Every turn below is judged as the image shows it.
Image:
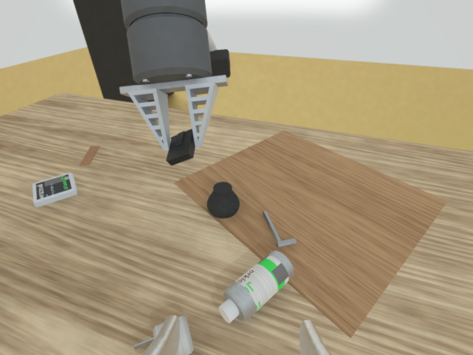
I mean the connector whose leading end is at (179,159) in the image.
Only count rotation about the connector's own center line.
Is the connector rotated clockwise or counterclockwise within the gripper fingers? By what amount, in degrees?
counterclockwise, 21 degrees

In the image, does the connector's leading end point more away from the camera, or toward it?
toward
